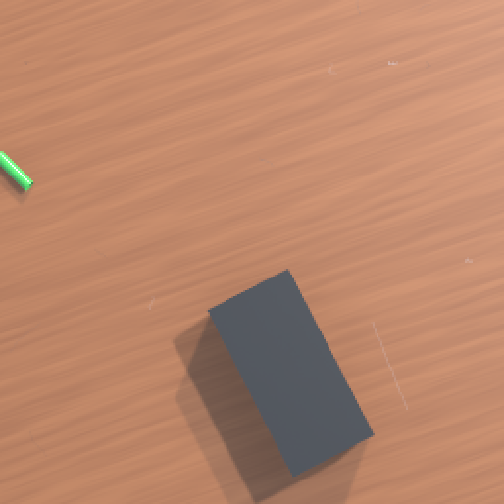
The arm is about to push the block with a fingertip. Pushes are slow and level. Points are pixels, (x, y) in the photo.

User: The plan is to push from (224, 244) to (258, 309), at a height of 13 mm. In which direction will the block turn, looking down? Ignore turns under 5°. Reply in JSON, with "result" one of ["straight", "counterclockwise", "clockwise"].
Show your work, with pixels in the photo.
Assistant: In the photo, it goes mostly down.
The center of mass is at (290, 372).
The push's line passes through the center of mass.
Pushing down, through the center of mass, slides it with almost no turn.
Answer: {"result": "straight"}
